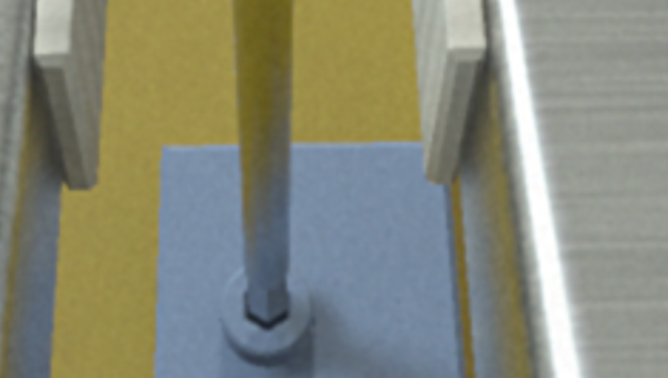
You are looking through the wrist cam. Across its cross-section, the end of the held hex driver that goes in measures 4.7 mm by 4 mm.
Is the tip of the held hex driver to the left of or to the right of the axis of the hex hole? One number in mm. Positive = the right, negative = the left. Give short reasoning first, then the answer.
Leading end at (267, 299), hex hole at (267, 306)
Gap along the axis ≈ 1.7 mm
Pushed straight in, it lands at (267, 305)
Its miss has a component of 0.0 px to the right
Scale that way ≈ 9.39 px/mm
Offset = 0.0 / 9.39 = 0.0 mm
So: 0.0
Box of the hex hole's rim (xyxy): [246, 282, 288, 330]
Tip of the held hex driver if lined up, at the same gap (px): (267, 300)
